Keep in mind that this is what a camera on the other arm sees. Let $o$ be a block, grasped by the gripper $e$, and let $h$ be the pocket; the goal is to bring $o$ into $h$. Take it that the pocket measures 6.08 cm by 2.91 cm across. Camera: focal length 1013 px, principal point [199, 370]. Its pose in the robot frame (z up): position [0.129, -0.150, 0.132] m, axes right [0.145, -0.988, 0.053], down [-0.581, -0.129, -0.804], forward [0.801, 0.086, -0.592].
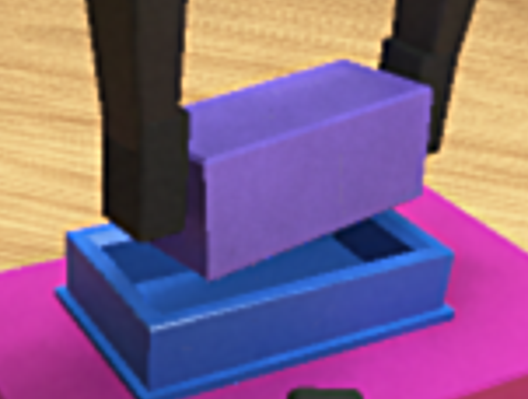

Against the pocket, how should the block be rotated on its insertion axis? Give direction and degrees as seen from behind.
Clockwise 8°

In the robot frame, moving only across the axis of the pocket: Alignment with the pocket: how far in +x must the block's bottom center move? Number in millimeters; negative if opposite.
-4

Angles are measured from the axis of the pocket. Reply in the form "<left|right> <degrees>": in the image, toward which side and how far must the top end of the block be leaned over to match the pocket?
right 5

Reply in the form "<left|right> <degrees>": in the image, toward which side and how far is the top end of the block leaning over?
left 5

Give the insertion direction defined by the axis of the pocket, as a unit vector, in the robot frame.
[0.00, 0.00, -1.00]

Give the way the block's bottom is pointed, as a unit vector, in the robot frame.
[-0.02, -0.09, -1.00]

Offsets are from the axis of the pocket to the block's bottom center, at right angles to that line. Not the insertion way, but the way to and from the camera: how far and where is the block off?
4 mm too far from the camera

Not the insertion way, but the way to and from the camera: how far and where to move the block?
4 mm closer to the camera

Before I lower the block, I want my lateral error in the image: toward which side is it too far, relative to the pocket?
The right.

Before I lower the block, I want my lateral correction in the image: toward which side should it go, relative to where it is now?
The left.

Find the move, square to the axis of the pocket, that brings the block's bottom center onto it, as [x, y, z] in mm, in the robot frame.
[-4.4, 3.4, 0.0]
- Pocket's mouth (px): [261, 241]
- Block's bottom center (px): [281, 217]
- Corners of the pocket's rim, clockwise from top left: [99, 237], [340, 187], [419, 244], [163, 308]
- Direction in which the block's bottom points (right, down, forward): [0.04, 0.82, 0.57]
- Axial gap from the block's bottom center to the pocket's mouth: 4 mm
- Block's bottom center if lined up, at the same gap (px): [262, 225]
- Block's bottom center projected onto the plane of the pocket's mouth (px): [279, 233]
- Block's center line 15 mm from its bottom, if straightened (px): [288, 150]
